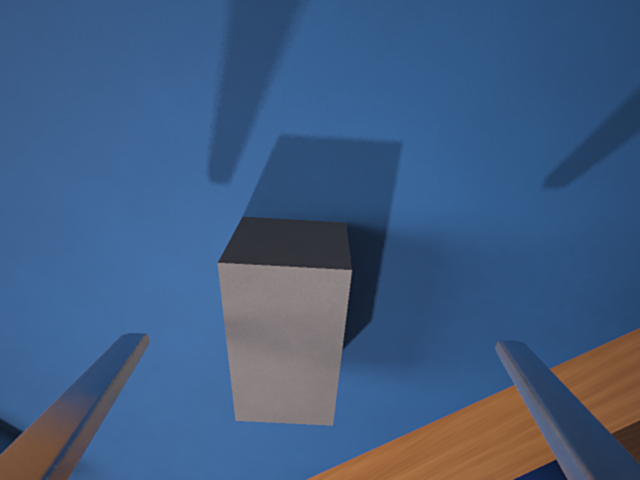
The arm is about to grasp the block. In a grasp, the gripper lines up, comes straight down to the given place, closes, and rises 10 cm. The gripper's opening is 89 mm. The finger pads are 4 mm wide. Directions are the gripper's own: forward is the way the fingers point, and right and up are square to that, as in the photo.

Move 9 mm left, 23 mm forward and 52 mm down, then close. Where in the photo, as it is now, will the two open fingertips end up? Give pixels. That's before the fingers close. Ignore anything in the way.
(185, 390) and (411, 395)

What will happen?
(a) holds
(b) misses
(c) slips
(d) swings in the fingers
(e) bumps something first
b
